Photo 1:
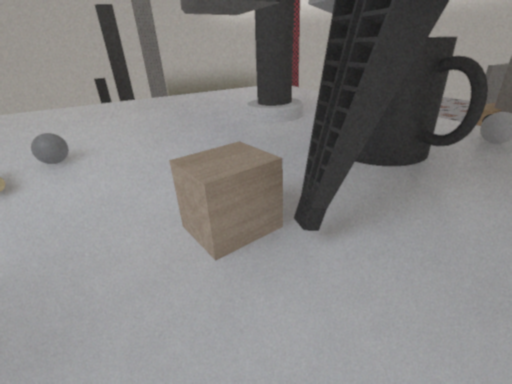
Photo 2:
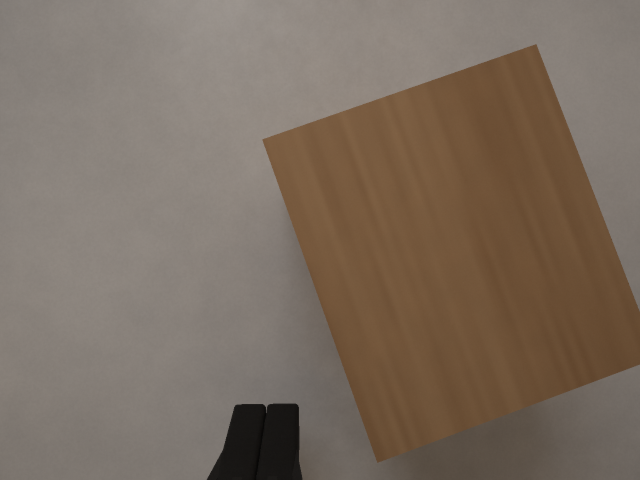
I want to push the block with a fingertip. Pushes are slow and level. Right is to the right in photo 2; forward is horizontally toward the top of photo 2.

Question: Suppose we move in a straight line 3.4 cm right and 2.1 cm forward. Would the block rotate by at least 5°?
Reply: Yes

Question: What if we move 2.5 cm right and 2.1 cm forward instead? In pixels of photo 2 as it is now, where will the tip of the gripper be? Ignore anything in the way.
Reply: (383, 322)
